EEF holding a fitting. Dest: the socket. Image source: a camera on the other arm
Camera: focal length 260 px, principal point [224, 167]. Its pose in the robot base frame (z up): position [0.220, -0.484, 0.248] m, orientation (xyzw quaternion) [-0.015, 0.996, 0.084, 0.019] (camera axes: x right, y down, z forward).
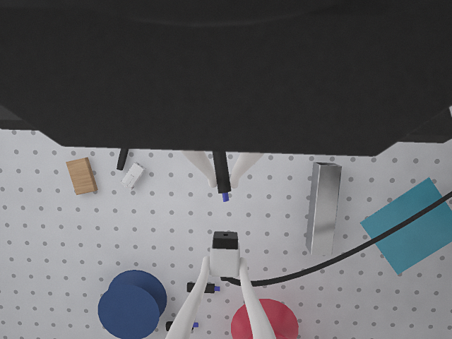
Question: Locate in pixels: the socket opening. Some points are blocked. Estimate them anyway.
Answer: [225, 234]
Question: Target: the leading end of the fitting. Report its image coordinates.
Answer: [226, 201]
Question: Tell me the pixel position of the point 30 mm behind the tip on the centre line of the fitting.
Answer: [219, 154]
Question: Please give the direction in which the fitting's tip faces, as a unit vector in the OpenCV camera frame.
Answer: [0.14, 0.99, 0.00]
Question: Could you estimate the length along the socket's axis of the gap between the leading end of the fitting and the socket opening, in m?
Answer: 0.024 m
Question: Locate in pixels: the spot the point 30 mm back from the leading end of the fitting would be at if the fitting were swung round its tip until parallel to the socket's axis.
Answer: [227, 153]
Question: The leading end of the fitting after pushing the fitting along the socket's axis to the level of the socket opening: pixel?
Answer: [225, 238]
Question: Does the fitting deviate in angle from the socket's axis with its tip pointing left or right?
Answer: Right
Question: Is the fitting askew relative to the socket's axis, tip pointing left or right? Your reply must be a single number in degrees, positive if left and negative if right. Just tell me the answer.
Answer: -10
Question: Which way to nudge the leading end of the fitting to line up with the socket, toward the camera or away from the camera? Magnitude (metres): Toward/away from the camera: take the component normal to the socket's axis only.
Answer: Hard to tell from this view: somewhere between 0.003 m away and 0.014 m away. I'd look again from closer, or from another side.
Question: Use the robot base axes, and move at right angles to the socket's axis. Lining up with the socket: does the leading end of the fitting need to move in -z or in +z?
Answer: -z
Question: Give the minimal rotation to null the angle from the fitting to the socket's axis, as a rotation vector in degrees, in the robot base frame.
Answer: [1, 2, -10]
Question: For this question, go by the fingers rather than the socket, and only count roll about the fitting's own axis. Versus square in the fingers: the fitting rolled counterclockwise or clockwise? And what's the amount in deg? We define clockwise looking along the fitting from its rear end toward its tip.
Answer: Unclear from this view: probably between 68 degrees clockwise and 7 degrees clockwise. I'd look again from closer, or from another side.
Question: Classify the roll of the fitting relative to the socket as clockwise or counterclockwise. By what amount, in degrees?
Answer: Can't tell exactly from this view: probably between 38 degrees clockwise and 23 degrees counterclockwise. I'd look again from closer, or from another side.
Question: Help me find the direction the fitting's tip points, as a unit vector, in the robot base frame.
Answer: [-0.18, 0.97, 0.15]
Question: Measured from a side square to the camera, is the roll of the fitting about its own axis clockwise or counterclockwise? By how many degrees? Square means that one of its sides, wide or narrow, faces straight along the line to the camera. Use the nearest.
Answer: Hard to tell from this view: probably between 40 degrees clockwise and 22 degrees counterclockwise. A closer look or another angle would help.
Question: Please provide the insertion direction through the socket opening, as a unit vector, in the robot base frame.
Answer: [0.00, 0.99, 0.17]
